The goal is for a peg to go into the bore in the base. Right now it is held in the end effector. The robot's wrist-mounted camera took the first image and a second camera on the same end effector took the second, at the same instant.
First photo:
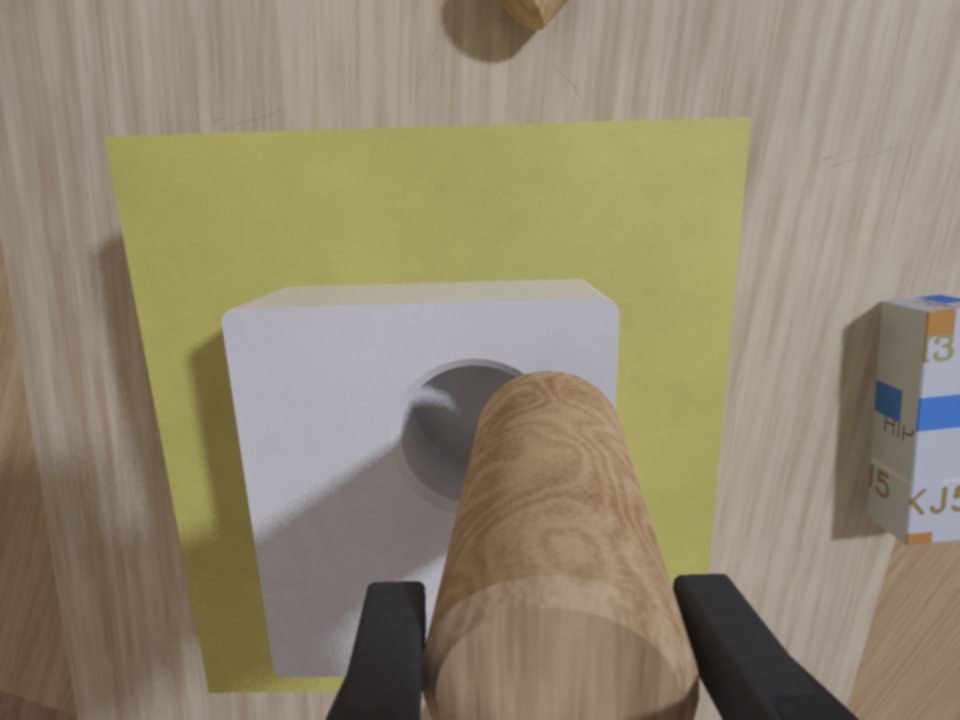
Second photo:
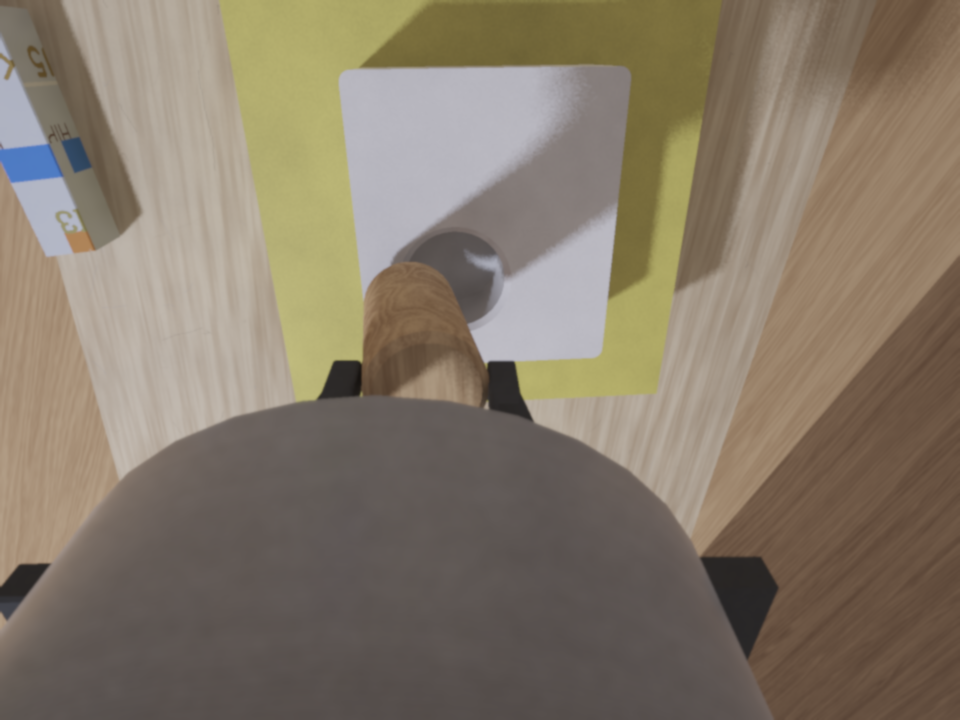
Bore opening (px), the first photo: (474, 440)
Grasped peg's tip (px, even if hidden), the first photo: (548, 433)
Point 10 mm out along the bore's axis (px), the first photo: (473, 459)
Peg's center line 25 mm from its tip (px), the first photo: (550, 502)
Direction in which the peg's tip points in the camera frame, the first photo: [0.10, -0.32, 0.94]
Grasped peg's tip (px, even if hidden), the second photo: (409, 304)
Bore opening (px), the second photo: (455, 282)
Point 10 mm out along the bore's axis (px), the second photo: (456, 294)
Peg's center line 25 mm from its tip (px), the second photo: (415, 333)
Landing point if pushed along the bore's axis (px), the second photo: (409, 296)
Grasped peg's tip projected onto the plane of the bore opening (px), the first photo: (544, 421)

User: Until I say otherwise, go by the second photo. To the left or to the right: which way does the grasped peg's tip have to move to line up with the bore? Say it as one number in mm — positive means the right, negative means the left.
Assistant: 15

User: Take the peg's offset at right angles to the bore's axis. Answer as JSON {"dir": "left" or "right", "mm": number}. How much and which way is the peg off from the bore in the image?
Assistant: {"dir": "left", "mm": 15}

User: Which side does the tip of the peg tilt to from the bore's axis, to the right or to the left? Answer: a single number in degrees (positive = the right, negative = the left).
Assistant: -6

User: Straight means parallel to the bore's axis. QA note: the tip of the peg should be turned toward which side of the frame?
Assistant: Right

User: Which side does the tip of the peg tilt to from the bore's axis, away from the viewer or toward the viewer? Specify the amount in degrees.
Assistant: Away, 4°

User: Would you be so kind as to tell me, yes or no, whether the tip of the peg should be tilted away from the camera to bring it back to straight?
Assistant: No

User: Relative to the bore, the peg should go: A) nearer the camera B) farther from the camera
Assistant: A

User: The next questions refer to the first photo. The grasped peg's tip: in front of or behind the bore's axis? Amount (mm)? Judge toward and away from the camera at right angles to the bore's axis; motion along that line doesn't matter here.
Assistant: In front, 2 mm
